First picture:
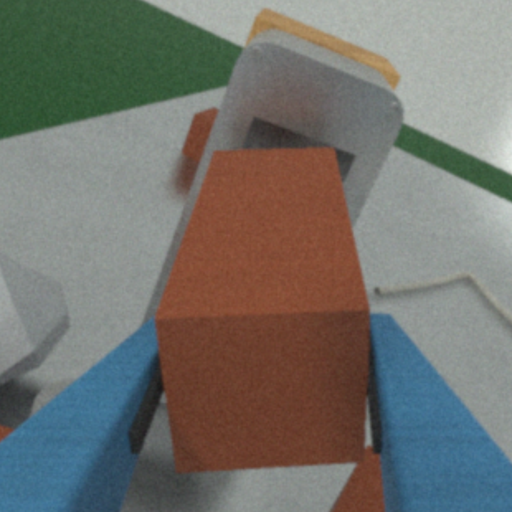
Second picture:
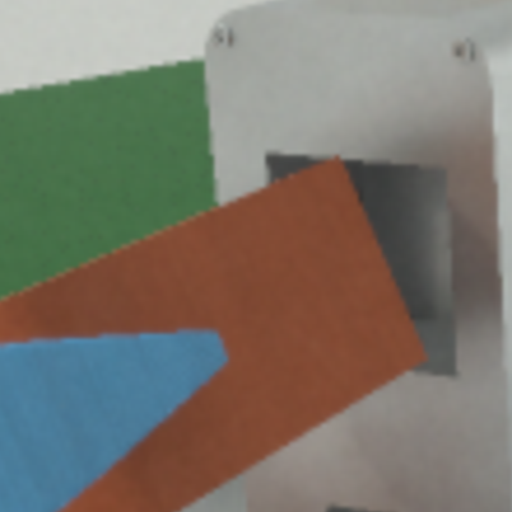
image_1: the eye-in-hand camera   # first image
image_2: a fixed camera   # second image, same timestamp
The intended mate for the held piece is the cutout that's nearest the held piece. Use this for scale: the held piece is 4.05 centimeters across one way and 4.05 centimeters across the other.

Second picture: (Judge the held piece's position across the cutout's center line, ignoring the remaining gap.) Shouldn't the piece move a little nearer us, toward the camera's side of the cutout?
Yes
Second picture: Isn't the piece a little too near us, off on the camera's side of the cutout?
No
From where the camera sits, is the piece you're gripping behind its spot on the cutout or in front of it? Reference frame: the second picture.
Behind
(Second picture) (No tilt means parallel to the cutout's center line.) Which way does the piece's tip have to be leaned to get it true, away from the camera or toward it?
Toward
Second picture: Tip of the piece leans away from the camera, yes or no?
Yes
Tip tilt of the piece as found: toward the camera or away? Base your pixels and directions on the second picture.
As found, the tip is tilted 2° away from the camera.
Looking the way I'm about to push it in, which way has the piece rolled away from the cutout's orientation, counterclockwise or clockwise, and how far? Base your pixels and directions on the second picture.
Counterclockwise, 23°.
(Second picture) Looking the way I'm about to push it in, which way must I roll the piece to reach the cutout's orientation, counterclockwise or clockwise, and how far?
Clockwise, 23°.
